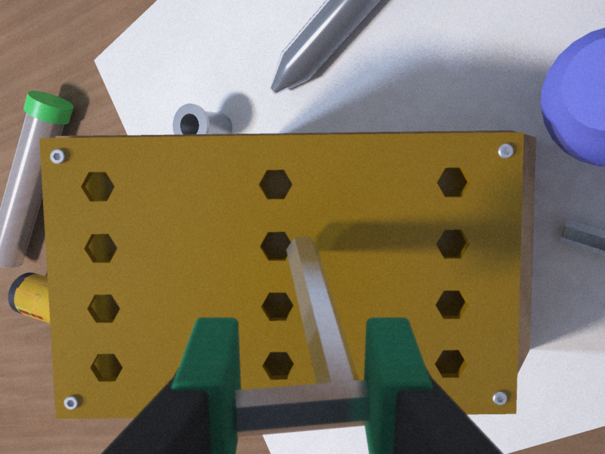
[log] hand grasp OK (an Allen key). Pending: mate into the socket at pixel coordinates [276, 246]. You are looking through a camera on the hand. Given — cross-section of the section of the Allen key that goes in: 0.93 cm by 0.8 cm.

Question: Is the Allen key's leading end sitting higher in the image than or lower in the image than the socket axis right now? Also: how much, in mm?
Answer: 0 mm

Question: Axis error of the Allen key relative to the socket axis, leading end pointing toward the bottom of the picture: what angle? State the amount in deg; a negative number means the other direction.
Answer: -23

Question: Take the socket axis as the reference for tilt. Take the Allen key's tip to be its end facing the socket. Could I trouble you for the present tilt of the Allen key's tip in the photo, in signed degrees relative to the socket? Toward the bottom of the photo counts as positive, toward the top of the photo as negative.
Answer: -23°

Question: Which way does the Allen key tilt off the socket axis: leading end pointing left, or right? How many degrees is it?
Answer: 8° left

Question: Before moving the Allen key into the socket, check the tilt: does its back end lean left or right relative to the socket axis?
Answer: Right

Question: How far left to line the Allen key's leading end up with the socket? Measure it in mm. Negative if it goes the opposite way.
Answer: 8

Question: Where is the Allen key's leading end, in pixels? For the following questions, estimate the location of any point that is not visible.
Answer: (301,247)

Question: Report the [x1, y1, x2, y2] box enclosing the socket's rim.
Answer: [260, 231, 292, 260]

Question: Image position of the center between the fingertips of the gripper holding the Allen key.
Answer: (302,368)

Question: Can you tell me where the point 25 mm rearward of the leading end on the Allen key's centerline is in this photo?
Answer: (315,297)

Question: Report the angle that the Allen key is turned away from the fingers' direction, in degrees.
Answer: 13

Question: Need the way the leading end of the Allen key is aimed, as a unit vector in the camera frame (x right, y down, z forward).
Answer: [-0.14, -0.48, 0.87]

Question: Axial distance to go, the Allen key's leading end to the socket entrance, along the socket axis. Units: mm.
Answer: Unclear from nearly end-on: probably 0 to 13 mm. A look from the side would help.

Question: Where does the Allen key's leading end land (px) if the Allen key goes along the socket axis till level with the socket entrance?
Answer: (301,245)

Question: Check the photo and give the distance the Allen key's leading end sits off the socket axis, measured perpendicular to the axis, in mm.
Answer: 8
